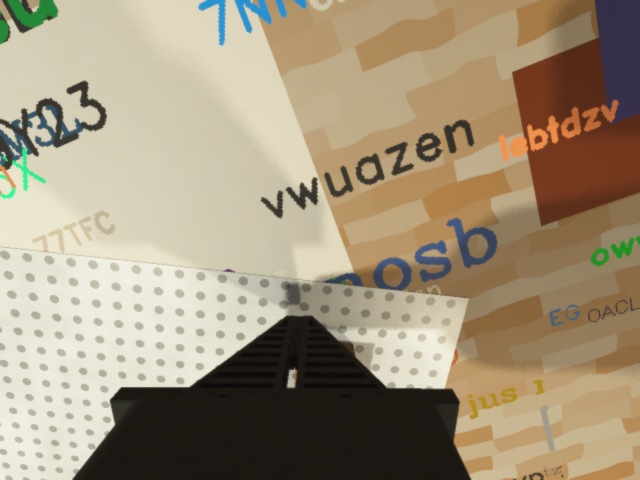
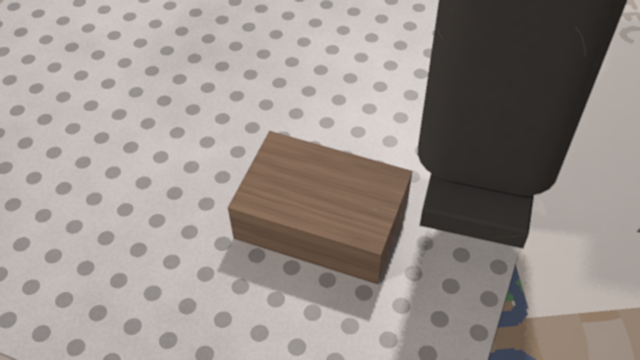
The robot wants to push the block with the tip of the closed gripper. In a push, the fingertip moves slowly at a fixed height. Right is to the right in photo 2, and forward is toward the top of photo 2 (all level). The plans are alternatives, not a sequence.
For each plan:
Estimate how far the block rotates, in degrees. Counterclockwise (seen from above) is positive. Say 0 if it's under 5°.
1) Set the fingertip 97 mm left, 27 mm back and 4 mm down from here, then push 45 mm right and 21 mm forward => -27
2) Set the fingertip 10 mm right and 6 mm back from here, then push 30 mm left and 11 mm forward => 7
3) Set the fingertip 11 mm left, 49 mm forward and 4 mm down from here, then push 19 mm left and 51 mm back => -41
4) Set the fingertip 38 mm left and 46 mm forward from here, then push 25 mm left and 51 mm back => 58
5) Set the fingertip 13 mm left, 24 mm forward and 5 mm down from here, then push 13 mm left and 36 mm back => -53
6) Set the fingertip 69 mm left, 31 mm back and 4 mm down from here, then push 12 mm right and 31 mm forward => -35
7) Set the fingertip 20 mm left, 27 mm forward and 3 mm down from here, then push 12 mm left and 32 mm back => -44
